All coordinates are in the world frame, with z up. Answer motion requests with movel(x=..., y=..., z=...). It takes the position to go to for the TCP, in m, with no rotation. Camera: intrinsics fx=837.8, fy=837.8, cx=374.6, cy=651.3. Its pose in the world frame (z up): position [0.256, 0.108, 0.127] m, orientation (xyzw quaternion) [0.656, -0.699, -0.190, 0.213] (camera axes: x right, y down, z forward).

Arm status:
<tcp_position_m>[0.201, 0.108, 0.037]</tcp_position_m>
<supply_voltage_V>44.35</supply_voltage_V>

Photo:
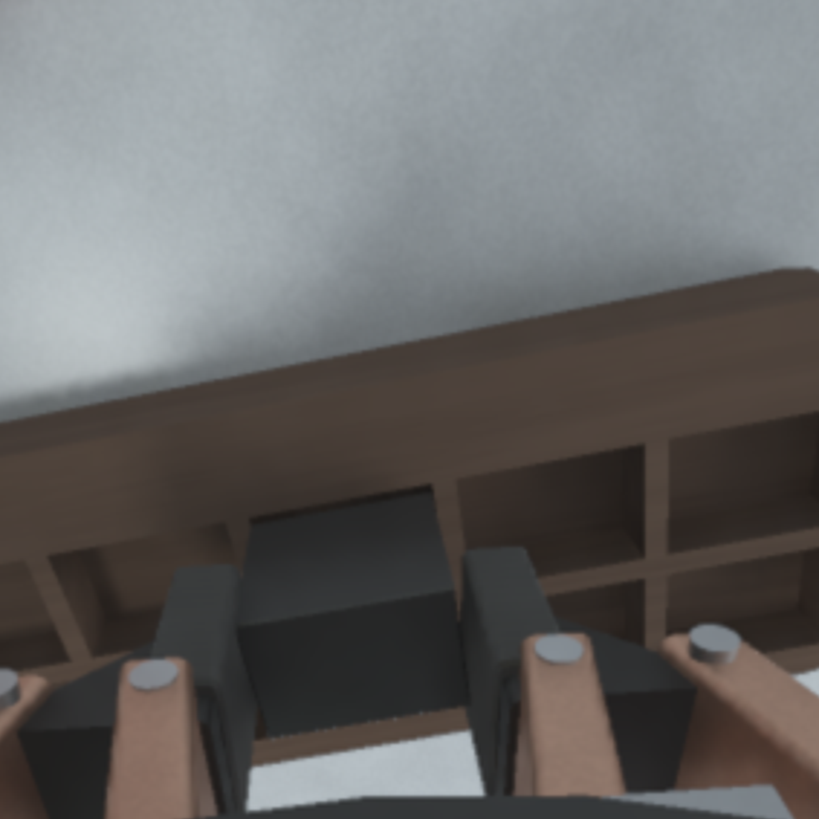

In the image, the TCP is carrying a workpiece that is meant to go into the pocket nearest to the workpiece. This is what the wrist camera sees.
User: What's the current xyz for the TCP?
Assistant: [0.201, 0.108, 0.037]
